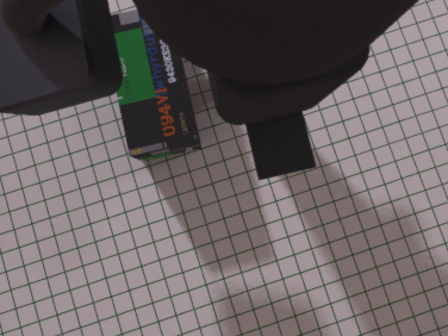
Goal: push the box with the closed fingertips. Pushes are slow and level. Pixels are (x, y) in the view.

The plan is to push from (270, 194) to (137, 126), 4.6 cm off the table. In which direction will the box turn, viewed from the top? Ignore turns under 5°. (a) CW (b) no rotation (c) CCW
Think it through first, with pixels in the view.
In the view, it goes mostly left.
The center of mass is at (154, 87). Projected to the push's height, it's at (151, 80).
The push's line passes below the center of mass.
Pushing left, below the center of mass, turns it clockwise.
Answer: a
